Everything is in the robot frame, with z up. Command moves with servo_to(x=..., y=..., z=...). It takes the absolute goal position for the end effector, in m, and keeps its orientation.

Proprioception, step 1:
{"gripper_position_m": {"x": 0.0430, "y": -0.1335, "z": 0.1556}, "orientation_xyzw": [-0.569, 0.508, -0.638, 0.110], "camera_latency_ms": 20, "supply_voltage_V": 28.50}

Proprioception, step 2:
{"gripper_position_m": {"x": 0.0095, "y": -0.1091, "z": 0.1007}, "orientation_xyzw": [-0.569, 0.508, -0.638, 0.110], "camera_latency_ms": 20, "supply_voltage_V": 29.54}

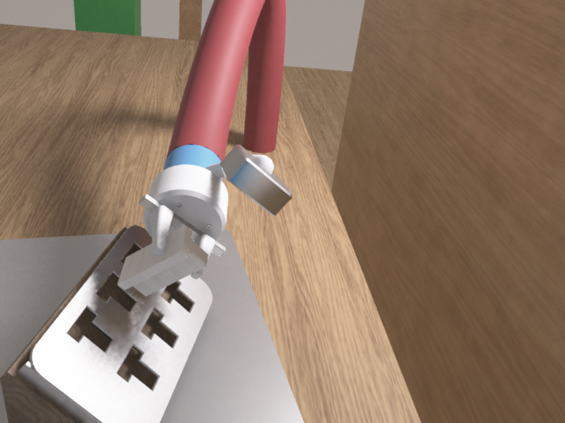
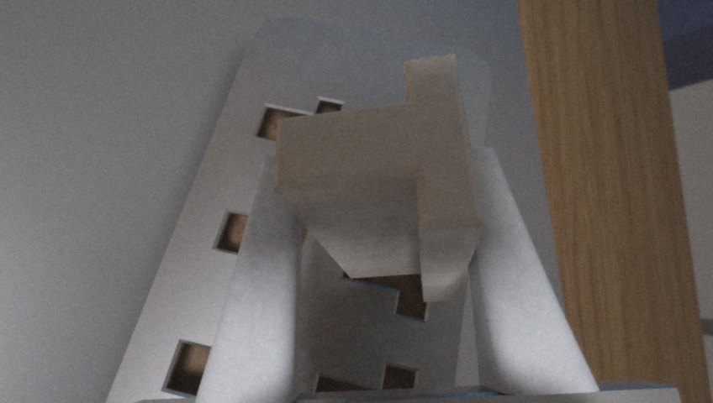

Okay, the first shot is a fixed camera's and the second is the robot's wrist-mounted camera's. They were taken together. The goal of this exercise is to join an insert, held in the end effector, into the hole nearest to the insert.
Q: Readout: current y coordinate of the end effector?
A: -0.1091
